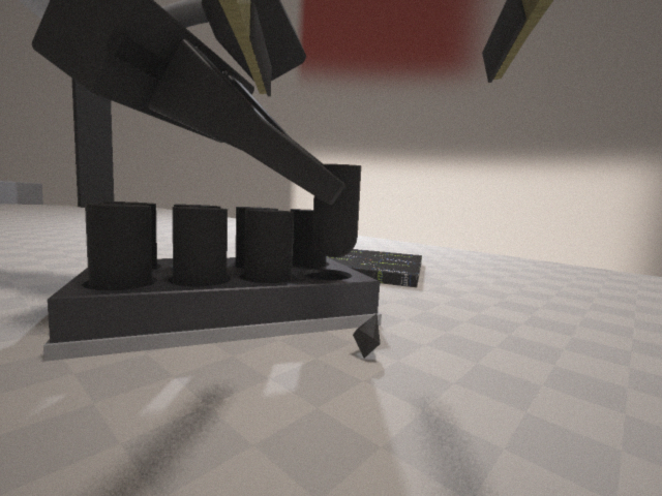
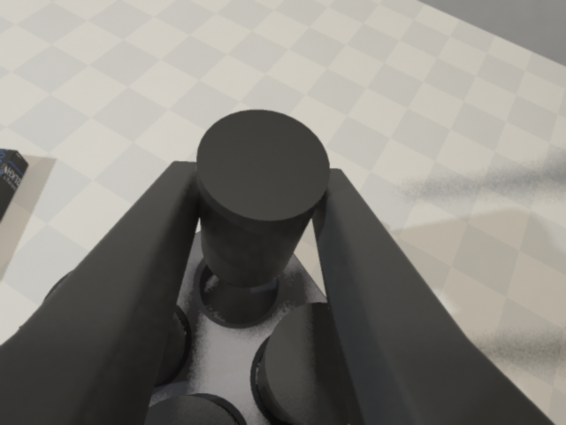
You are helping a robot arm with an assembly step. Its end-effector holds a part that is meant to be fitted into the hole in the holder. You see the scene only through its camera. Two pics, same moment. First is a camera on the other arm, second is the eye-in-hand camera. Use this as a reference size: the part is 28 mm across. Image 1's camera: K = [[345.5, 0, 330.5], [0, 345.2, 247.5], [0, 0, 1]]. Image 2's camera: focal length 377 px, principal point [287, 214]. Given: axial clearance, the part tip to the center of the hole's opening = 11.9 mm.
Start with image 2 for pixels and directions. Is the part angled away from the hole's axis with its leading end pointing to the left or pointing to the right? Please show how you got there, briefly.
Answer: Leading end at [244, 257]
50 mm back along its center line: [261, 177]
If it were straight, that would be at [247, 175]
The difference has a component of 14.1 px to the right
At about 4.5 px/mm, that's 14.1 / 4.5 = 3.1 mm
Its top leans asin(3.1 / 50) = 4° that way, so its leading end points to the left
Answer: Left

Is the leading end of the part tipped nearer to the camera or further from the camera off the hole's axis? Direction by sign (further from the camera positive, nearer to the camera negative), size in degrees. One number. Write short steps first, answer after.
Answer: If it were straight, the part would be seen about 21° from end-on
It's seen about 21° from end-on
Its top leans 21 - 21 = 0°
Answer: 0

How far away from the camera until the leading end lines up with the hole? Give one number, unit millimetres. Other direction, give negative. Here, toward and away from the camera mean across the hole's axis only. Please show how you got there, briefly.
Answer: Image 2: leading end at [244, 257], hole at [239, 282]
Image 1: leading end at [334, 257], hole at [326, 274]
Let g be the gap along the axis, d the offset away from image 2's camera, and s the offset to the right in image 2
s ≈ 1.4 mm
In image 2 it looks 8.1 mm out along the axis: 0.31 g + 0.95 d - 0.02 s = 8.1
In image 1 it looks 11.1 mm out along the axis: 0.98 g - 0.04 d - 0.21 s = 11.1
Solving: g = 11.8 mm, d = 4.7 mm
Answer: -4.7

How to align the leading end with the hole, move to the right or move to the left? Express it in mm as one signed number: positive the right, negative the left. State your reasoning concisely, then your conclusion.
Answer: Leading end at [244, 257], hole at [239, 282]
Gap along the axis ≈ 11.9 mm
Pushed straight in, it lands at [243, 269]
Its miss has a component of 3.9 px to the right
Scale that way ≈ 2.77 px/mm
Offset = 3.9 / 2.77 = 1.4 mm
Answer: -1.4

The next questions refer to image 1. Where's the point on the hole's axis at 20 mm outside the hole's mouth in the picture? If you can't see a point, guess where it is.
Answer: [328, 243]

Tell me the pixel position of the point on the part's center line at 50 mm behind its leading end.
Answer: [337, 176]

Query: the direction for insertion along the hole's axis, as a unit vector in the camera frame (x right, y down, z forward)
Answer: [-0.05, 0.99, 0.14]

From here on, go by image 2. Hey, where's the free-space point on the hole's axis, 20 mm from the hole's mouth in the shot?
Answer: [239, 262]

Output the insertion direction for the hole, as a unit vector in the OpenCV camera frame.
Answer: [-0.11, 0.47, 0.88]

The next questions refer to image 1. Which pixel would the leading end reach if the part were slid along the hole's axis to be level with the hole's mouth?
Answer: [333, 275]

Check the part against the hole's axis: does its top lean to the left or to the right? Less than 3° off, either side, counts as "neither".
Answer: neither

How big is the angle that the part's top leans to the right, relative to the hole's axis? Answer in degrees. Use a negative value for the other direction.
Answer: -1

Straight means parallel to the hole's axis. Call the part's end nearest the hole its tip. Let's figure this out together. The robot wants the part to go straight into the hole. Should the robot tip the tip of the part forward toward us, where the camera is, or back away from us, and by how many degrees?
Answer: Forward toward us, 3 degrees.

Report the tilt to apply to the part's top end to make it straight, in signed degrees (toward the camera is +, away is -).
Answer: -3°

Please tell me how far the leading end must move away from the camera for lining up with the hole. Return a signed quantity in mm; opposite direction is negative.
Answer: +2.2

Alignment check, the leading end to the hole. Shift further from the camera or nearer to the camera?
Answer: Further
